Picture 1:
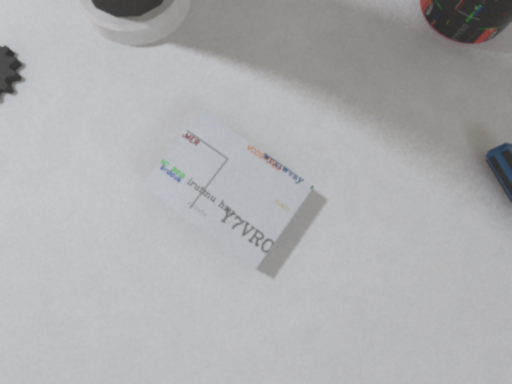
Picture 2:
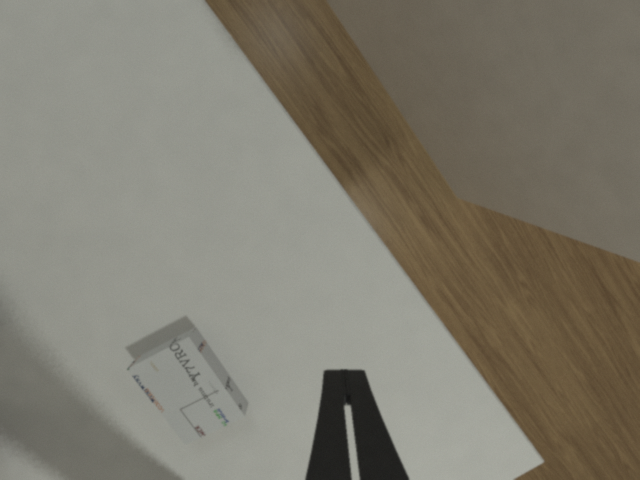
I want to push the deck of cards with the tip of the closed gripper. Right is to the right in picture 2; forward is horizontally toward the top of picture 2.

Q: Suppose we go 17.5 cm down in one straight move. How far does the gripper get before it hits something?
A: All the way
